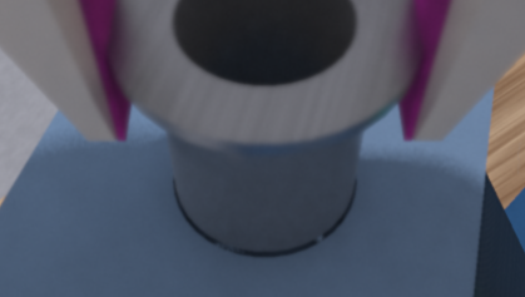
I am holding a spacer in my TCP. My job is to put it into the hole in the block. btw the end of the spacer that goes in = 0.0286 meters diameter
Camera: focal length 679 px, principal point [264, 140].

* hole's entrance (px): [265, 175]
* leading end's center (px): [264, 172]
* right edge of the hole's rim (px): [356, 175]
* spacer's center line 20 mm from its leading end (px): [264, 88]
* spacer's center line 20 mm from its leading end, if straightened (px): [264, 88]
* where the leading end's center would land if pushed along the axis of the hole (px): [264, 178]
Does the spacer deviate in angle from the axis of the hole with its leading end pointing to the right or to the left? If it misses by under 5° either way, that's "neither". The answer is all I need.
neither
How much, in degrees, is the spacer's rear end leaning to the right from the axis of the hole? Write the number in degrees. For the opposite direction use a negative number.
0
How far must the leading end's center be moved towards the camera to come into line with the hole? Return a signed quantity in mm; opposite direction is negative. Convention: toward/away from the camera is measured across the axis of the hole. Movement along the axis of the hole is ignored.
-1
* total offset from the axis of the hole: 1 mm
